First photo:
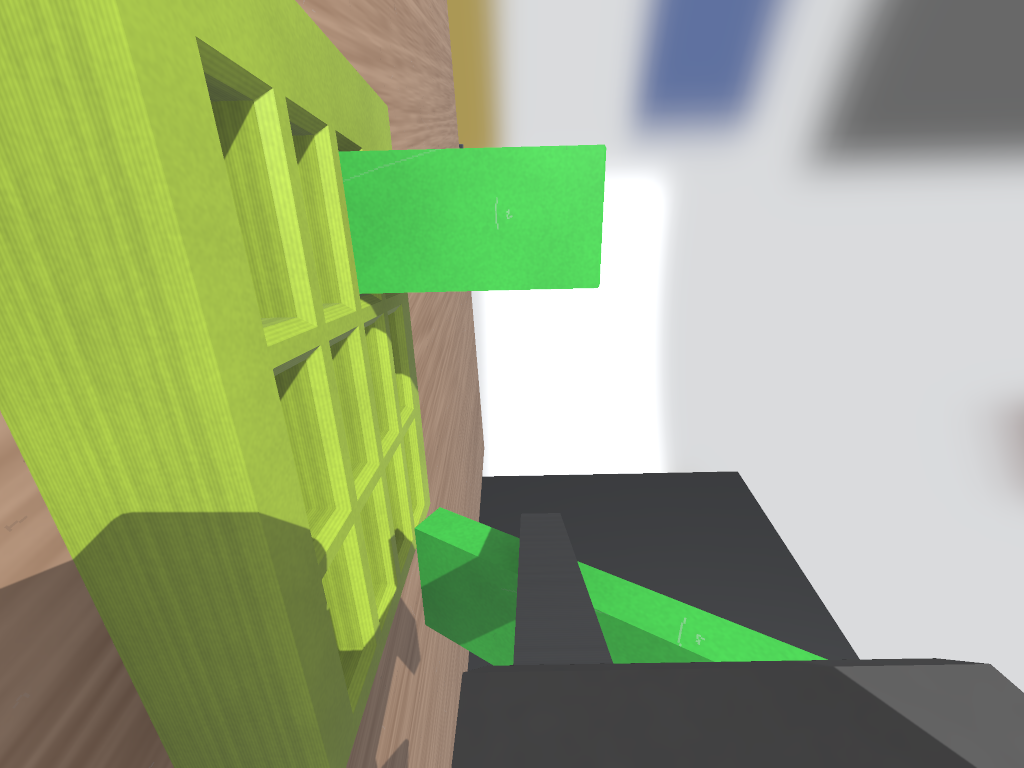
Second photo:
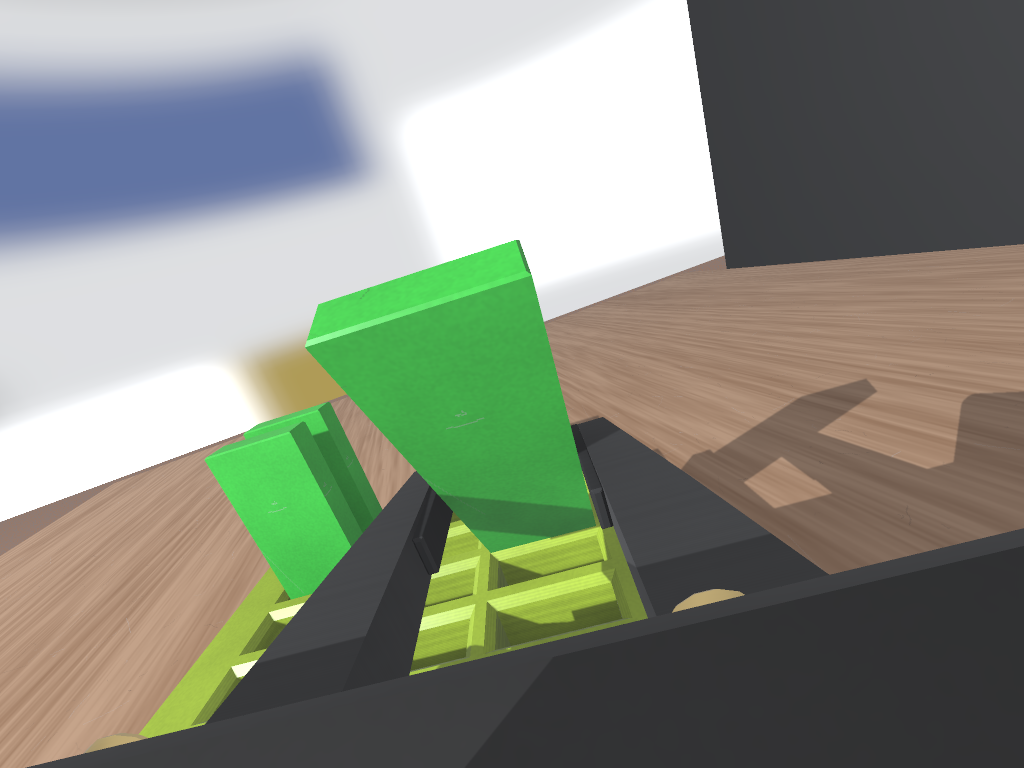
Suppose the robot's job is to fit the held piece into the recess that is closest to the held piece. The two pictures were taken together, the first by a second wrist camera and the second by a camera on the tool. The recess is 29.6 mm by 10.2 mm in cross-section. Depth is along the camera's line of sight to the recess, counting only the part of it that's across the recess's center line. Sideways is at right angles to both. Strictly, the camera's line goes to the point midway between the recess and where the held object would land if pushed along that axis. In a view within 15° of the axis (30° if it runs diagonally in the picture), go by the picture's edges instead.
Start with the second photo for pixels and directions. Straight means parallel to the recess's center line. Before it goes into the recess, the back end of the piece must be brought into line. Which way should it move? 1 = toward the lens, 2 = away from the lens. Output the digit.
2
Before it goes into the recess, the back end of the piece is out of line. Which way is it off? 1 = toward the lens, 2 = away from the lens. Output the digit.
1
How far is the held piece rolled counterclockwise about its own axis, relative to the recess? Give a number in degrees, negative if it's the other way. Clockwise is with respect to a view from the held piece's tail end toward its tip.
-0.3
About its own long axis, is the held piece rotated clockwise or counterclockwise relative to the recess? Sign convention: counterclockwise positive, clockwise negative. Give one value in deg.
-0.3
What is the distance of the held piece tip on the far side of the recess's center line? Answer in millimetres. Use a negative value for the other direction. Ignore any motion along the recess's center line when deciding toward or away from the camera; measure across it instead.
-2.9
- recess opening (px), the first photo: (381, 553)
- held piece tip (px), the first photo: (430, 565)
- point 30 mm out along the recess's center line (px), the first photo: (506, 550)
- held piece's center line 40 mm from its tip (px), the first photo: (596, 647)
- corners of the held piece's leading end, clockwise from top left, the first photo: (414, 528), (437, 509), (444, 598), (424, 621)
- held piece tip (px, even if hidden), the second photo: (540, 524)
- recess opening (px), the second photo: (546, 555)
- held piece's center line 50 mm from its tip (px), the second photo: (480, 412)
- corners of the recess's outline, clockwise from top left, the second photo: (496, 555), (594, 529), (602, 555), (495, 583)
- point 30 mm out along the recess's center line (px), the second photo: (513, 463)
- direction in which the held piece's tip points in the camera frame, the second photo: [0.25, 0.64, 0.73]
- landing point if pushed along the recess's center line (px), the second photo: (552, 561)
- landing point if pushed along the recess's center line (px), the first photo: (378, 566)
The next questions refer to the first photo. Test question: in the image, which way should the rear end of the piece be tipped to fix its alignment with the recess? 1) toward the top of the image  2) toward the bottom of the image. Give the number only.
1
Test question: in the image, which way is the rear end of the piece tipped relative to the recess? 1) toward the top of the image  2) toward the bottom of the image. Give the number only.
2
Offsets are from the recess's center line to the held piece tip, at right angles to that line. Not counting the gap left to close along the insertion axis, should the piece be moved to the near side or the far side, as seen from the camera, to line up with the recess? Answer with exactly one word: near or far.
far
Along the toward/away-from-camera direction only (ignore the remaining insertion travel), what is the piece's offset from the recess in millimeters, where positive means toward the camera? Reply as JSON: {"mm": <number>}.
{"mm": 0.9}
